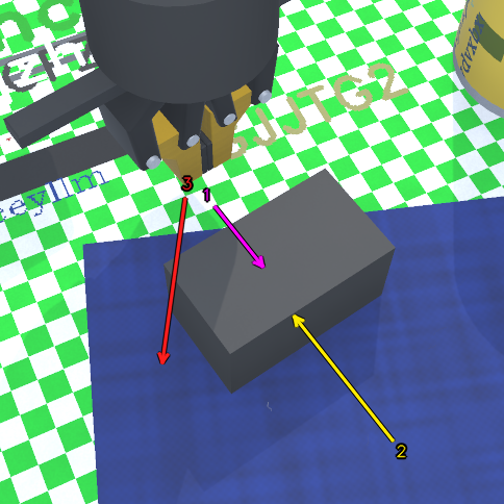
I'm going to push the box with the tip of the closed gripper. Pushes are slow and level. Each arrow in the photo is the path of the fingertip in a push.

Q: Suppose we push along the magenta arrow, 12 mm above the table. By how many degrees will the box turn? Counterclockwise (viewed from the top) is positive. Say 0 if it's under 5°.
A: 0
